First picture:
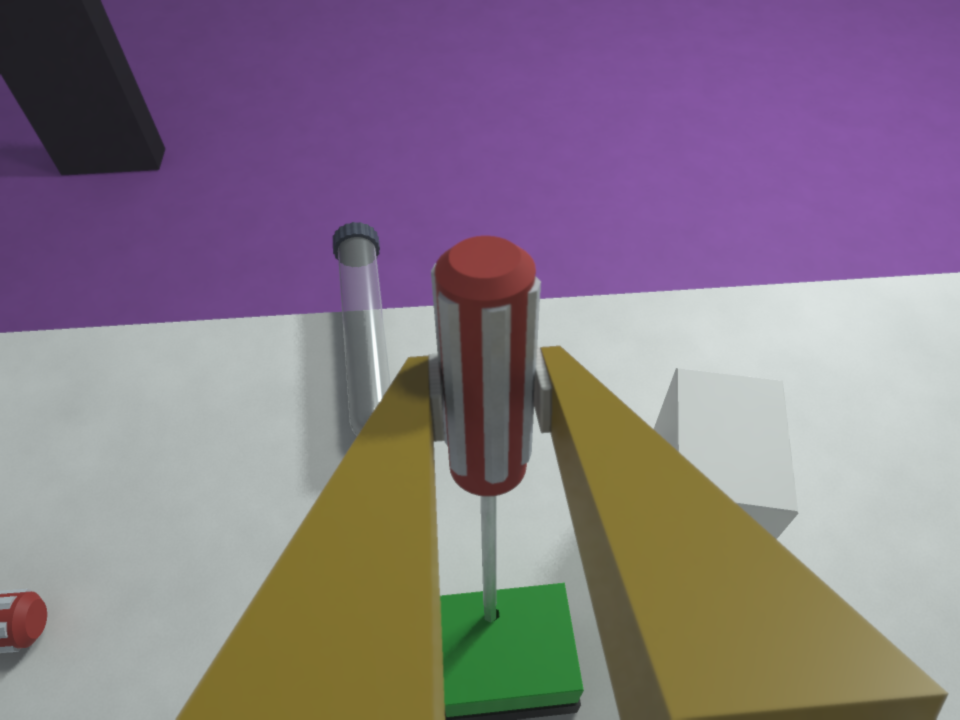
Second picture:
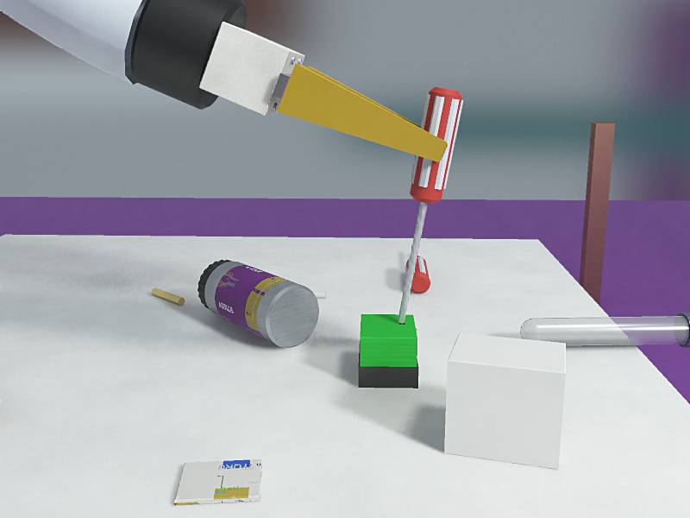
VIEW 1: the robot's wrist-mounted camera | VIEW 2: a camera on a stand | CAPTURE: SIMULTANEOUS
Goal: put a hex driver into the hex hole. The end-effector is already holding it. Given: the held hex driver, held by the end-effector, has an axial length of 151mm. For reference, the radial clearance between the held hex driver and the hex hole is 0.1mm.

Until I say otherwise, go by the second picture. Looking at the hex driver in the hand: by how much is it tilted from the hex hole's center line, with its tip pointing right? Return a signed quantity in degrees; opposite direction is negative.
-10
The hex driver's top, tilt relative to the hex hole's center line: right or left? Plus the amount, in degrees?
10 degrees right
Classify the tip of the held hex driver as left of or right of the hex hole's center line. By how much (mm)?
0.9 mm left
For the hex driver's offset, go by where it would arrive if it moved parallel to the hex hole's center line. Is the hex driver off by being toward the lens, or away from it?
Away from the lens, 1.2 mm.
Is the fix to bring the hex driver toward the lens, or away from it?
Toward the lens, 1.2 mm.
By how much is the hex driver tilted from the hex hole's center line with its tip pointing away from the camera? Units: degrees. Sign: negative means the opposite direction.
0
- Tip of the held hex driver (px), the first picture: x=490, y=616
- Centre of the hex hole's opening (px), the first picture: x=493, y=614
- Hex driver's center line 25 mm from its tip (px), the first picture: x=489, y=580
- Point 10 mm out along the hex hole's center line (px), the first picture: x=493, y=605
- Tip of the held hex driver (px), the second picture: x=400, y=322
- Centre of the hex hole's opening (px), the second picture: x=402, y=323
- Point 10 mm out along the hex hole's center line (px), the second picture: x=402, y=309
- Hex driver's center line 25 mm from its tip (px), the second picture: x=407, y=286
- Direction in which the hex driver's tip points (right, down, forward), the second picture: [-0.16, 0.95, 0.25]
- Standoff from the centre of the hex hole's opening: 0.5 mm
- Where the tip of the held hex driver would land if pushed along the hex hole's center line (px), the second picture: x=400, y=323
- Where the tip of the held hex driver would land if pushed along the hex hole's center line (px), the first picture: x=490, y=617
